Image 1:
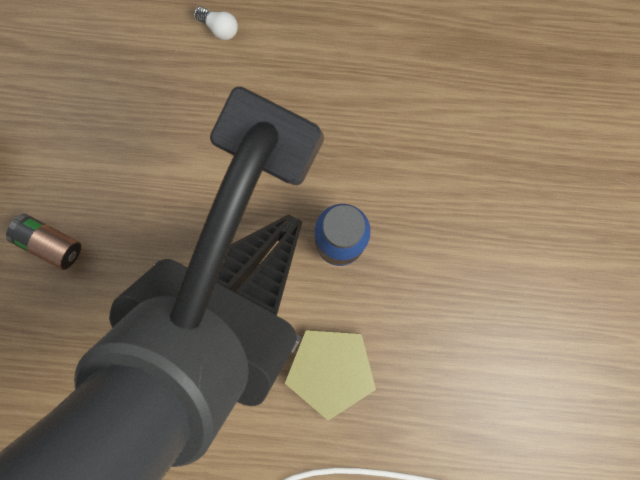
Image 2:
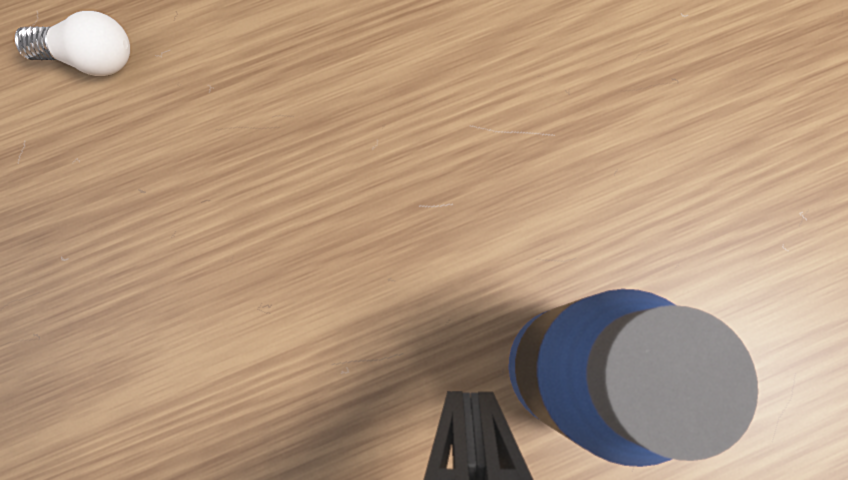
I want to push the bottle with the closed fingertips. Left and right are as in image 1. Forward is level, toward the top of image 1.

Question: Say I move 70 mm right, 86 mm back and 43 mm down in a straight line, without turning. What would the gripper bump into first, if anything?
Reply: The bottle
